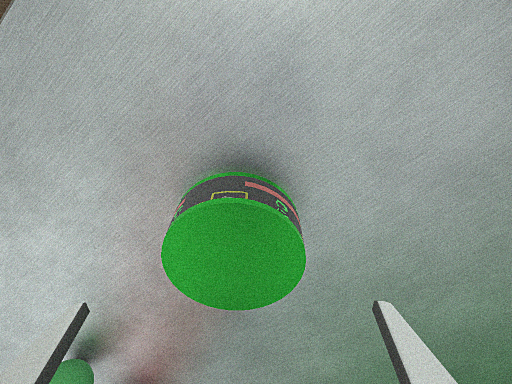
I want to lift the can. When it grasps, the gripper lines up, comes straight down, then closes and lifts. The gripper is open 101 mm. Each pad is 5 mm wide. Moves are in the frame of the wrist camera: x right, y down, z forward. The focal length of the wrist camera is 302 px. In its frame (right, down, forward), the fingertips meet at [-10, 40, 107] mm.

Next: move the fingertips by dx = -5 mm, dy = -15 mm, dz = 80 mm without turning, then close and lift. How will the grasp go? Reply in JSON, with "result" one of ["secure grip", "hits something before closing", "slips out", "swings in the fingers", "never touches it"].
{"result": "secure grip"}
